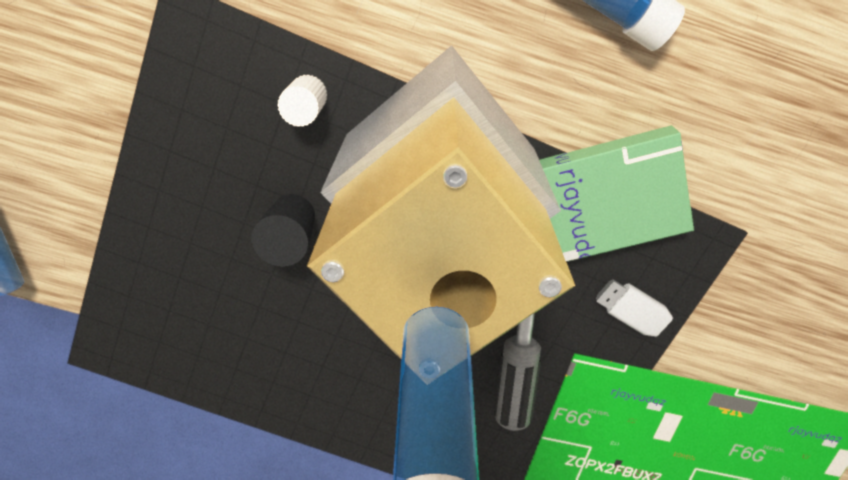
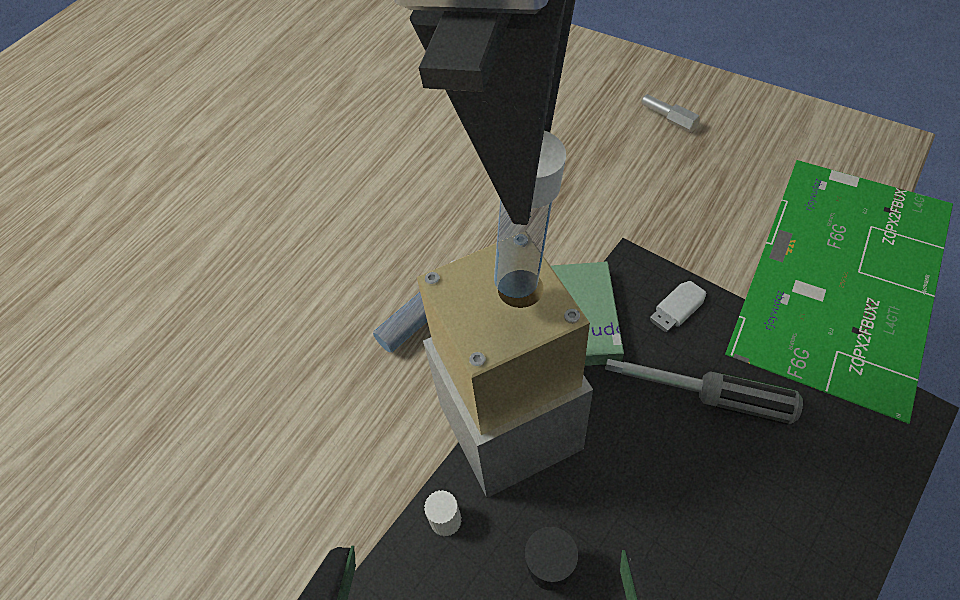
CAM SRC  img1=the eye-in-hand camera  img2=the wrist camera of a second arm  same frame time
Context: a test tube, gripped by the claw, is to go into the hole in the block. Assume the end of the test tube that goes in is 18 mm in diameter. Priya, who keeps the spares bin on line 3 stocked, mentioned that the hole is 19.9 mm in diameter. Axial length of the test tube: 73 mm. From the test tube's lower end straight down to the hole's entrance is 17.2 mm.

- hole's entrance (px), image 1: (463, 300)
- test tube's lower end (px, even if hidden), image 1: (436, 331)
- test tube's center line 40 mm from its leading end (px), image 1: (435, 442)
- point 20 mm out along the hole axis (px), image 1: (465, 336)
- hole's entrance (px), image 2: (520, 288)
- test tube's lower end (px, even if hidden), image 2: (516, 280)
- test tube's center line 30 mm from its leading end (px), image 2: (521, 235)
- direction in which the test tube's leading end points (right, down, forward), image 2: [-0.02, 0.54, 0.84]
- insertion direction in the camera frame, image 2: [0.07, 0.56, 0.83]
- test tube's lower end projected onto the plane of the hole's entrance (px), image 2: (516, 303)
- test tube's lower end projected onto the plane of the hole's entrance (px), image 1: (436, 299)

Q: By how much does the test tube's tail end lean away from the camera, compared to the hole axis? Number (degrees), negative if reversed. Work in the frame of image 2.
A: -1.1

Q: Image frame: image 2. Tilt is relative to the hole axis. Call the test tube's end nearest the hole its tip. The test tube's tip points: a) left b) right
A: a

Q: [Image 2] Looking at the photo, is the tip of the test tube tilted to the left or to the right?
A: To the left.

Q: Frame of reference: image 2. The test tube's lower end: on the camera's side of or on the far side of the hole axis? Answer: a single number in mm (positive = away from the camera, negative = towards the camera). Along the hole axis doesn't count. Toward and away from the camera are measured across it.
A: -7.7

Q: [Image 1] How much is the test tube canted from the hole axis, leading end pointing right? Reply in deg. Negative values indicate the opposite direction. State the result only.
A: 0.0

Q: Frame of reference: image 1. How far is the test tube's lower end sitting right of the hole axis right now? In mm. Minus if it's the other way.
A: -7.9

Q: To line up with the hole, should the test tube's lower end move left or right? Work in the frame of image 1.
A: right
